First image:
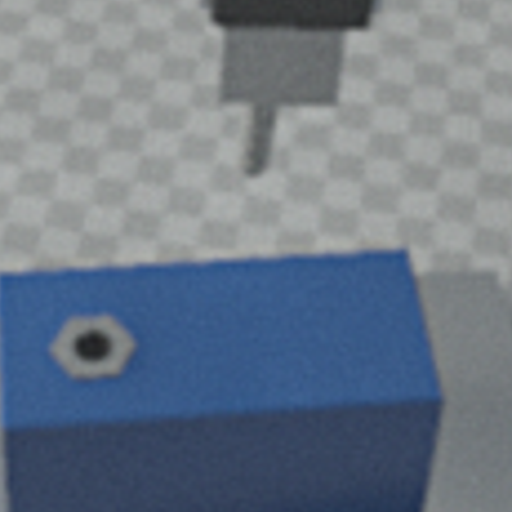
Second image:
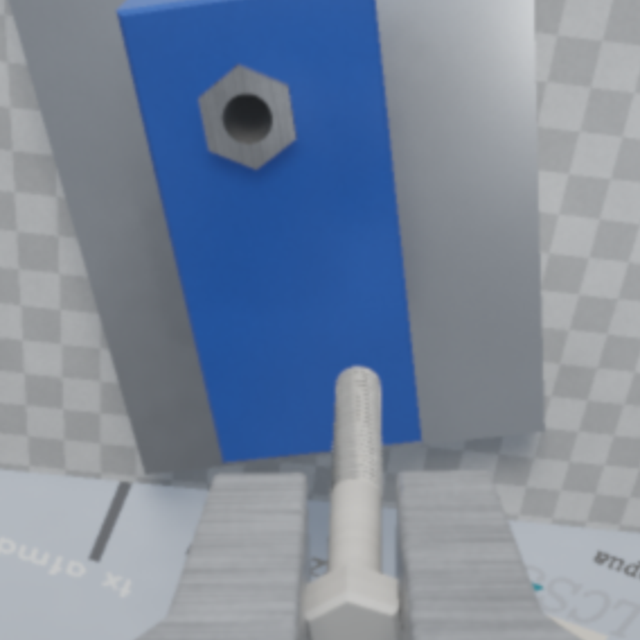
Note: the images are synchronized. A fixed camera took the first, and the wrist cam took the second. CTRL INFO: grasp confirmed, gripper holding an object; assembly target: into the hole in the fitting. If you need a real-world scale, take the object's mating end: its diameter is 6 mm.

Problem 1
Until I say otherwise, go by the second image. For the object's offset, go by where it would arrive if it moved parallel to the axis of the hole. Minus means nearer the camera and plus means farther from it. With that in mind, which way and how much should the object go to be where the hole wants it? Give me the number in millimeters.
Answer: -24.4 mm

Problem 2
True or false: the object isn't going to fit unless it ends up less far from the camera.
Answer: True

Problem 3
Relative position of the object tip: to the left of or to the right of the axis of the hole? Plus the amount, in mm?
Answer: Right, 18.4 mm

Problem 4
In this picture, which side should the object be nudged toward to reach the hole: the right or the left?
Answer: It should be nudged toward the left.

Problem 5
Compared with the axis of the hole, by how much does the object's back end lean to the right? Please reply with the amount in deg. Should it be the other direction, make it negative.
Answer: -1

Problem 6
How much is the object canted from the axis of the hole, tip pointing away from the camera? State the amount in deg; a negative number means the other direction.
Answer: -4

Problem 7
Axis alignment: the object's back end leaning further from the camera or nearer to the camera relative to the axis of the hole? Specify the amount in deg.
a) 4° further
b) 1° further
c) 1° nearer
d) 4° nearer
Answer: a
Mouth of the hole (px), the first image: [93, 346]
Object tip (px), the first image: [251, 165]
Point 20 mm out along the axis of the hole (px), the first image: [91, 271]
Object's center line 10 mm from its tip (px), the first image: [257, 125]
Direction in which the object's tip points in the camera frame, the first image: [-0.09, 0.69, 0.72]
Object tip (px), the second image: [358, 384]
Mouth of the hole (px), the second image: [247, 119]
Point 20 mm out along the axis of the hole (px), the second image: [235, 163]
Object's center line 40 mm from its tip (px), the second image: [353, 609]
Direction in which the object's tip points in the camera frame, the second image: [0.03, -0.59, 0.81]
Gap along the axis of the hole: 30.7 mm
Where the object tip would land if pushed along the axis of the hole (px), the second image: [355, 286]
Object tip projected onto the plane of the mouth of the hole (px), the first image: [243, 283]

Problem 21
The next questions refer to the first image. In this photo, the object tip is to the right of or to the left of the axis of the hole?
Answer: Right
